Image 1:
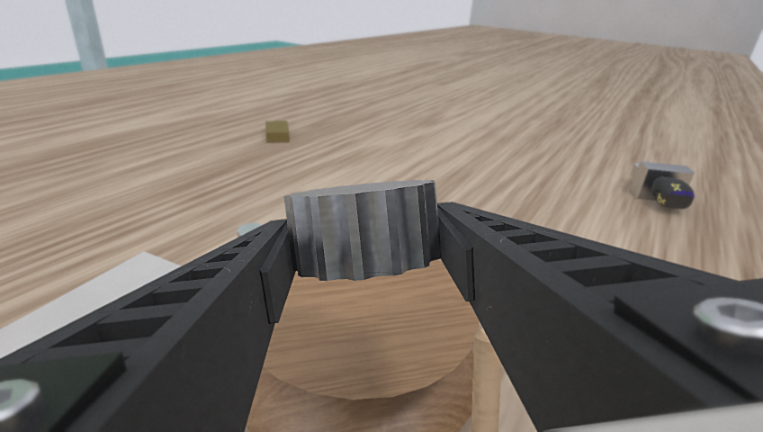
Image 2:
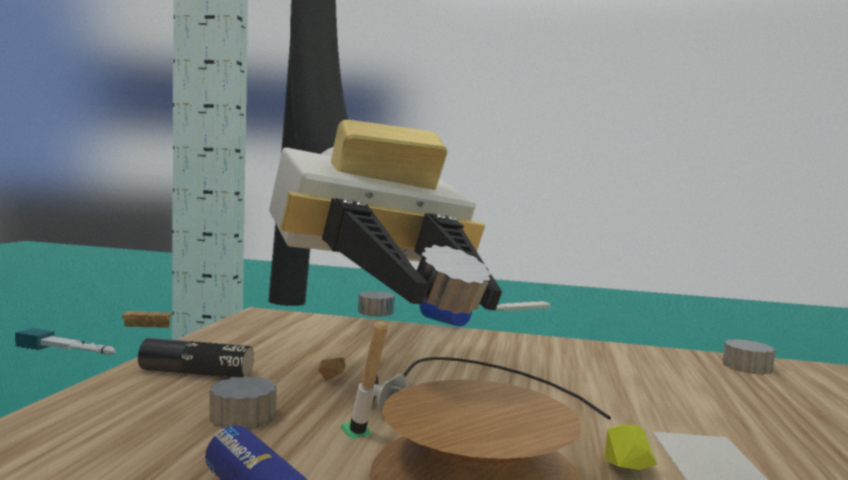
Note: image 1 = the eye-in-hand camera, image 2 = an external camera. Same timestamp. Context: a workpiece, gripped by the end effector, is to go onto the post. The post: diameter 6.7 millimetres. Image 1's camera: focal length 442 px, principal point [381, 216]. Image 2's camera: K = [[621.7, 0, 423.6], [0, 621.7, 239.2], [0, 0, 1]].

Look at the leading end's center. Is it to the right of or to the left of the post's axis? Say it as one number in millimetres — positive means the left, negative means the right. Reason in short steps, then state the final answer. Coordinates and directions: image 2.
Leading end at [445, 293], post at [381, 323]
Gap along the axis ≈ 17.9 mm
Pushed straight on, it lands at [437, 324]
Its miss has a component of 54.0 px to the right
Scale that way ≈ 2.01 px/mm
Offset = 54.0 / 2.01 = 26.9 mm
So: -26.9
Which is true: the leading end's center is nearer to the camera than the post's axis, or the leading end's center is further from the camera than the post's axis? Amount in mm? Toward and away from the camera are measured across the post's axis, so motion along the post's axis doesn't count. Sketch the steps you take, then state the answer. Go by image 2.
Image 2: leading end at [445, 293], post at [381, 323]
Image 1: leading end at [367, 260], post at [488, 330]
Let g be the gap along the axis, d the offset away from image 2's camera, and s the offset to the right in image 2
s ≈ 26.9 mm
In image 2 it looks 21.0 mm out along the axis: 0.86 g + 0.52 d - 0.03 s = 21.0
In image 1 it looks 13.6 mm out along the axis: 0.92 g - 0.39 d + 0.07 s = 13.6
Solving: g = 17.9 mm, d = 12.3 mm
So: 12.3 mm further
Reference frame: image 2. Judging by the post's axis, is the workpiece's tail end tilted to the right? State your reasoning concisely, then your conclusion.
Leading end at [445, 293]
10 mm back along its center line: [452, 276]
If it were straight, that would be at [450, 275]
The difference has a component of 2.0 px to the right
At about 2.05 px/mm, that's 2.0 / 2.05 = 1.0 mm
Its tail end leans asin(1.0 / 10) = 6° that way, so its leading end points to the left
So: Yes
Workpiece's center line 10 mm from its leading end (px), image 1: [363, 218]
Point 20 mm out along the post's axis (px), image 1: [491, 251]
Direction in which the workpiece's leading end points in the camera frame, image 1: [0.10, 0.99, 0.13]
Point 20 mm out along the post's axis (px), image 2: [389, 287]
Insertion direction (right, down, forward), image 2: [-0.22, 0.90, 0.39]
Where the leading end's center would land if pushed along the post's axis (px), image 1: [368, 331]
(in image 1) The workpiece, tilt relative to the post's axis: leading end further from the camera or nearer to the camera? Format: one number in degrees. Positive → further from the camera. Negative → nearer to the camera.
-1
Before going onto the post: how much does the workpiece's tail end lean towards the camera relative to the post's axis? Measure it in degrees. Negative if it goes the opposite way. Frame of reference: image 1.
-1
